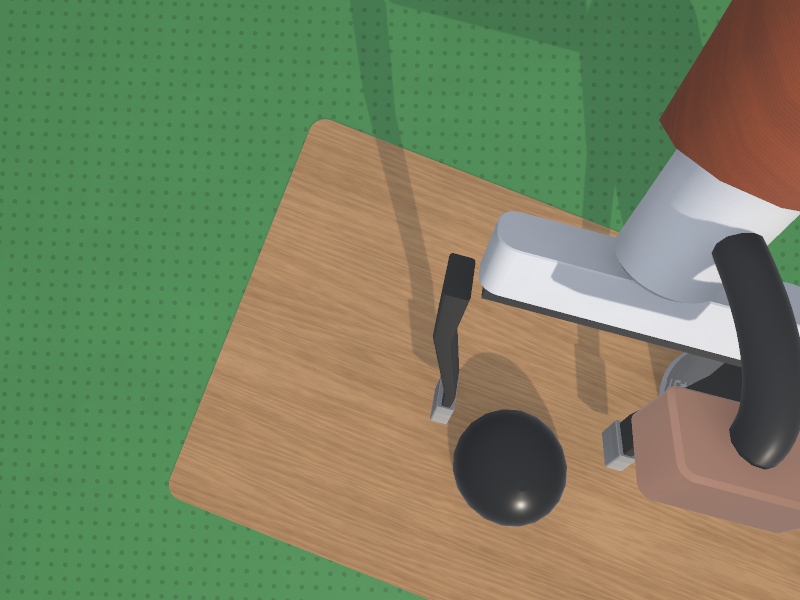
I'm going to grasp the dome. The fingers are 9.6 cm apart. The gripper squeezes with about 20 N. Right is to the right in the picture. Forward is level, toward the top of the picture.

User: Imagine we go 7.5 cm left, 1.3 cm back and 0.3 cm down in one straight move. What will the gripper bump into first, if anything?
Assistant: The dome
